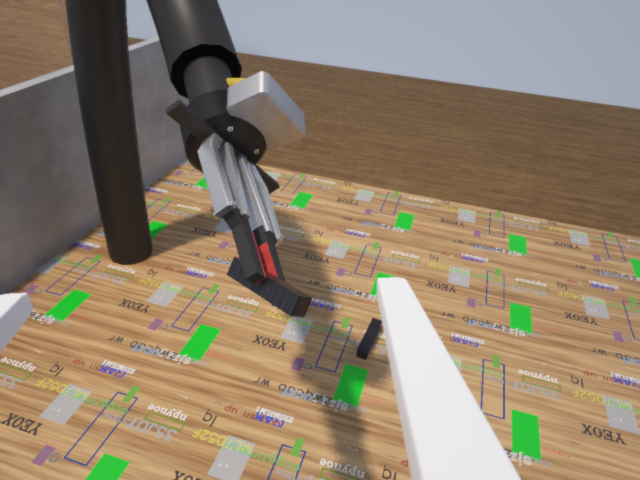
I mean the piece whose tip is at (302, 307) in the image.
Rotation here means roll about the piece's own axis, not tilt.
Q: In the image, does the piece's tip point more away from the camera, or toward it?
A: Toward
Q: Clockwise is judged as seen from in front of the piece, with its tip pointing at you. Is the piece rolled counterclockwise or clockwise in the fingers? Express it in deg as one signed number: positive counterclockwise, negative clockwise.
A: 12
